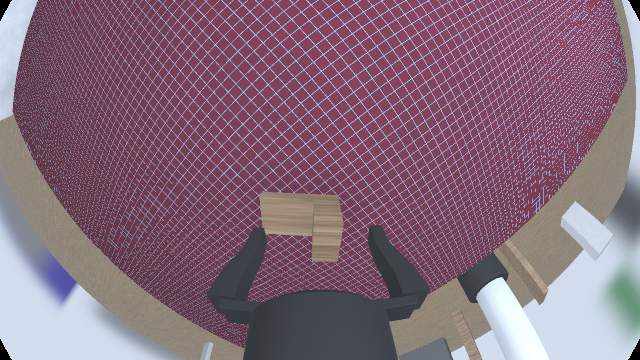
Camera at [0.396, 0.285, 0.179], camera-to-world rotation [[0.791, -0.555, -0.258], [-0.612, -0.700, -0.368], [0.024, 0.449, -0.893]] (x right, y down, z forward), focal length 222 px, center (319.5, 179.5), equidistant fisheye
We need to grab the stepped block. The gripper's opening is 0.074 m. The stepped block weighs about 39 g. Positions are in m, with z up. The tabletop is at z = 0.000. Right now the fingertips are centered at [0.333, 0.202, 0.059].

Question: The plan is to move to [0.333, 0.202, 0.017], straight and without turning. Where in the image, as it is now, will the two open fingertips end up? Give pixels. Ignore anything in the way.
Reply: [274, 203] and [358, 202]

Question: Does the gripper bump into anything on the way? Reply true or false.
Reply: false

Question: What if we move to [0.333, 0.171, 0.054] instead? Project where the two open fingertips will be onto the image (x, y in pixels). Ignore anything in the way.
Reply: [294, 254] and [385, 250]

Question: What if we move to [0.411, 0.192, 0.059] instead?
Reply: [365, 184] and [462, 182]

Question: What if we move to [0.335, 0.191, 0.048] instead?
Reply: [279, 233] and [374, 230]

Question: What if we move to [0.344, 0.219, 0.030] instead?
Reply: [265, 191] and [360, 189]
